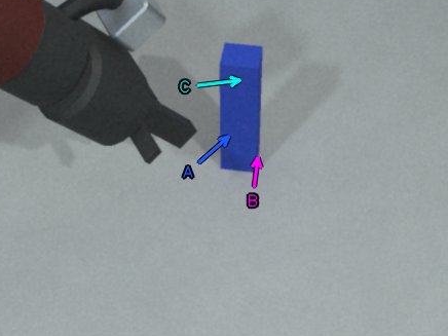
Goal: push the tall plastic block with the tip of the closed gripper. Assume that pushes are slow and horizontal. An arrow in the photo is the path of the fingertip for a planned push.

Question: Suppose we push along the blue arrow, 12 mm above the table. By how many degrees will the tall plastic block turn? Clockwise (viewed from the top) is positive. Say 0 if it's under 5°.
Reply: 23
